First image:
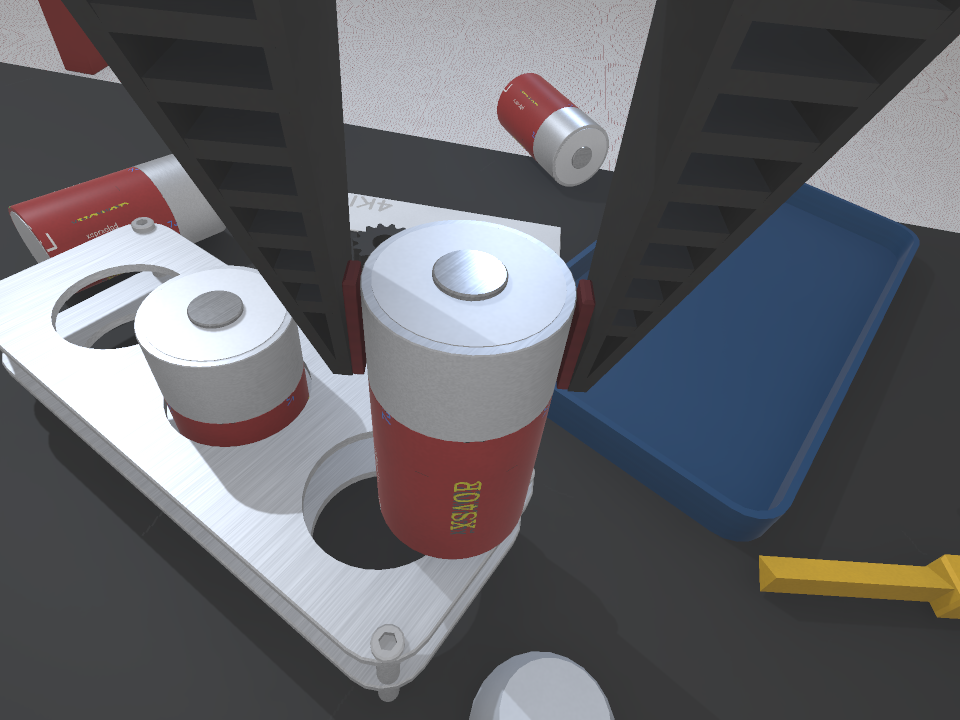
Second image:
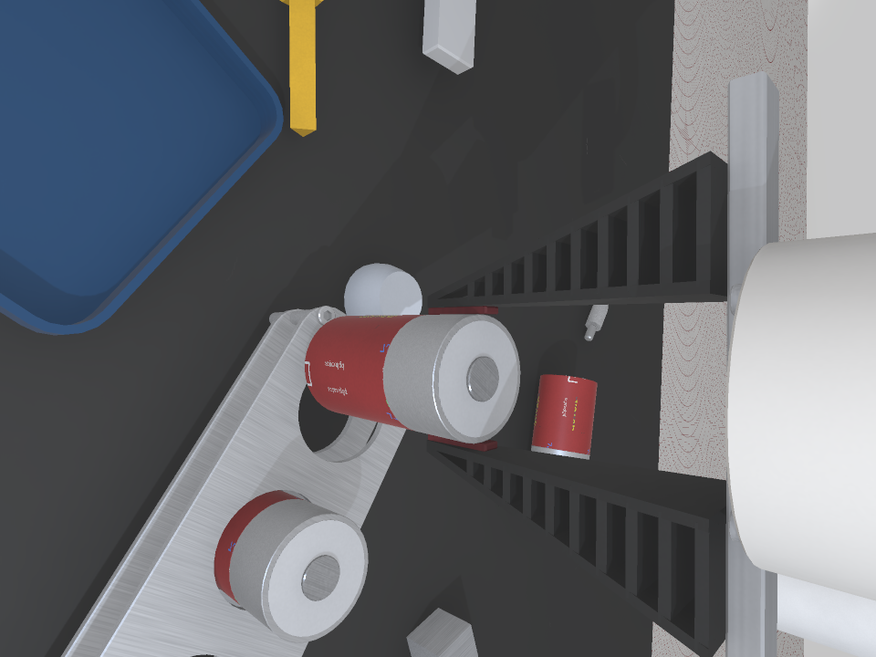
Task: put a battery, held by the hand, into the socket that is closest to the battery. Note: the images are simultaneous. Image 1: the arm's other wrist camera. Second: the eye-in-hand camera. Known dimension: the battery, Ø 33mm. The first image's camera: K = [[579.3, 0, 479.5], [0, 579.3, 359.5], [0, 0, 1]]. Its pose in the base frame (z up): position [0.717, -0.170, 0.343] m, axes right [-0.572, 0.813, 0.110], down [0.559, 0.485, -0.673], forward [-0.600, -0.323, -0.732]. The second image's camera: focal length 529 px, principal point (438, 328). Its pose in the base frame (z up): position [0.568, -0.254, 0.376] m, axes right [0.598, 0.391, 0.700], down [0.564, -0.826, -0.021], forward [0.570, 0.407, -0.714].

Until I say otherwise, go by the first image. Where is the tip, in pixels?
(452, 490)

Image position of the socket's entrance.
(382, 493)

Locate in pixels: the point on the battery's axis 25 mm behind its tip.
(457, 423)

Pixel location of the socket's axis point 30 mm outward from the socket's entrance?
(380, 414)

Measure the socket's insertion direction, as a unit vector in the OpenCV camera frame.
[-0.11, 0.67, 0.73]

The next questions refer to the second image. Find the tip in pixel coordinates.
(347, 364)

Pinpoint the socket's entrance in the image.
(344, 410)

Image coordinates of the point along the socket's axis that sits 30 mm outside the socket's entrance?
(401, 418)

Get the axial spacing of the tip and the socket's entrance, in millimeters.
2.8

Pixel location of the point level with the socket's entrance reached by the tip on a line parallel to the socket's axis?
(343, 364)

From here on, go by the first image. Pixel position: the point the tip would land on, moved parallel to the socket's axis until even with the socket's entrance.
(451, 497)

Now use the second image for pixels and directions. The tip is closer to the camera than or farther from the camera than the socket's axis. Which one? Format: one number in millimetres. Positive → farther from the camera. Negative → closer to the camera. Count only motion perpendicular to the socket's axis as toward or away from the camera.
-2.9

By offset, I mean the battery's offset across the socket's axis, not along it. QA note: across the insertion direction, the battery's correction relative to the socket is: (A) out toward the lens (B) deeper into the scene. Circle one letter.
B

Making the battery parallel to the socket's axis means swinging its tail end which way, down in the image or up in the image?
up

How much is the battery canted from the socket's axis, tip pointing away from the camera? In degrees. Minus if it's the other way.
1

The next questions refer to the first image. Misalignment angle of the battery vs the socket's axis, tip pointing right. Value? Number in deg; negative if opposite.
2
